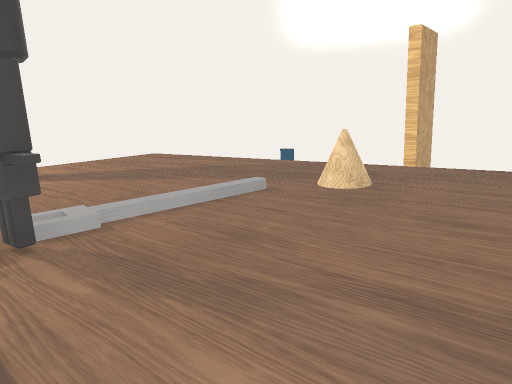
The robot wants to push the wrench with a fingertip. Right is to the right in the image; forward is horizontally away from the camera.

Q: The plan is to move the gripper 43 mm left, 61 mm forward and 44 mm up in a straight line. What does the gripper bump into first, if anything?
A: Nothing
